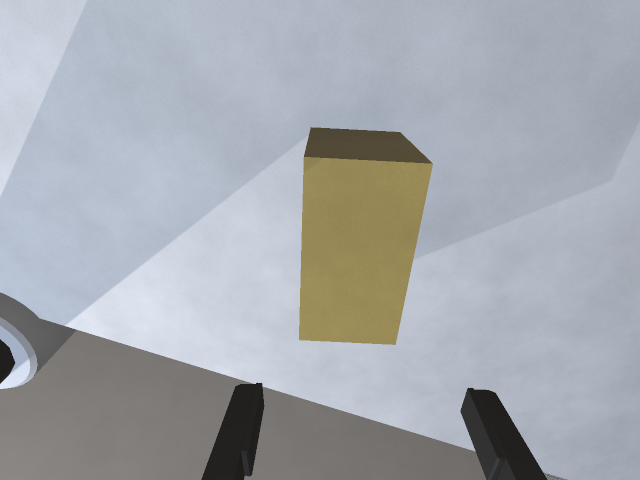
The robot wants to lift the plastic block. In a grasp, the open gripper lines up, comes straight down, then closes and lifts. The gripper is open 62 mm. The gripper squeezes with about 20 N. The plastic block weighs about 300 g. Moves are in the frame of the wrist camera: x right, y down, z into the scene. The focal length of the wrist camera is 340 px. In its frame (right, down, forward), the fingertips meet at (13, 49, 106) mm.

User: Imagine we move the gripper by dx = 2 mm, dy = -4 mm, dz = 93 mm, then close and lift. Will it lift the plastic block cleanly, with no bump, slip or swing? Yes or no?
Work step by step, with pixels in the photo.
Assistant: Open fingertips: (293, 315) and (399, 317)
Their height above the table: 45 mm
Way in: clear.
The fingers overlap it by 22 mm from their tips.
Width at the pads: 50 mm
Once gripped, the pads press on it head-on.
Weight: about 300 g
Center of mass: (351, 231), 48 mm horizontally from the middle of where it's gripped
The pads can hold that.
Answer: Yes

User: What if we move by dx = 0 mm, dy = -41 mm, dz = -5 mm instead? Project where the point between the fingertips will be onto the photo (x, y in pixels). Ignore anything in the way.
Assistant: (365, 267)

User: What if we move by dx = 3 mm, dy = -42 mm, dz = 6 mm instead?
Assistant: (371, 259)

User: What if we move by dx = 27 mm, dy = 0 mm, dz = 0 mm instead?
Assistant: (450, 396)

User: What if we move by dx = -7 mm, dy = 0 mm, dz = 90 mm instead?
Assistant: (331, 324)
